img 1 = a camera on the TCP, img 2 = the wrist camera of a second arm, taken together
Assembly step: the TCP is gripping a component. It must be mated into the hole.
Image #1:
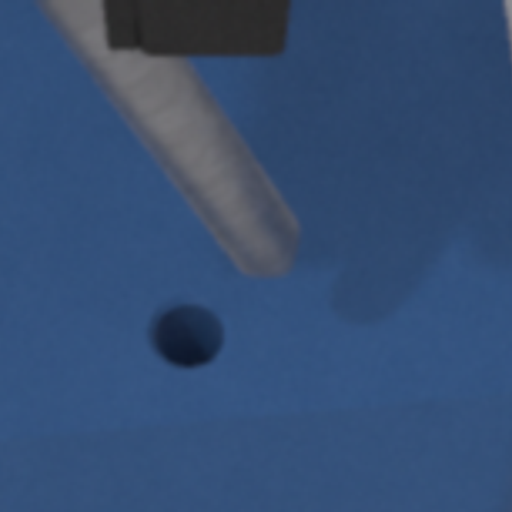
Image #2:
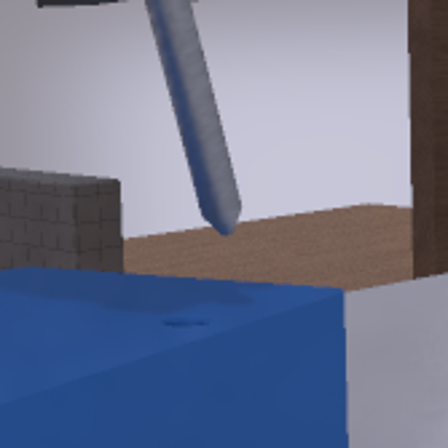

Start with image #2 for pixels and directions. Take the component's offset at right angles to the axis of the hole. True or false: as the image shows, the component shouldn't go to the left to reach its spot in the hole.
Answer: False
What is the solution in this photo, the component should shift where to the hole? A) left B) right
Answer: A
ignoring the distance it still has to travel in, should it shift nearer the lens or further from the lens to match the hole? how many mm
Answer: nearer the lens, 5.7 mm
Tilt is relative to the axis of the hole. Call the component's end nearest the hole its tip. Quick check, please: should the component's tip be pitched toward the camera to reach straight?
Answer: Yes
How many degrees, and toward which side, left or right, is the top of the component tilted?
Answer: 11 degrees, left
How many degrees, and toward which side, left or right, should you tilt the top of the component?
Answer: 11 degrees, right
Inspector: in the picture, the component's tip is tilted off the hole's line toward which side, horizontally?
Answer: Right
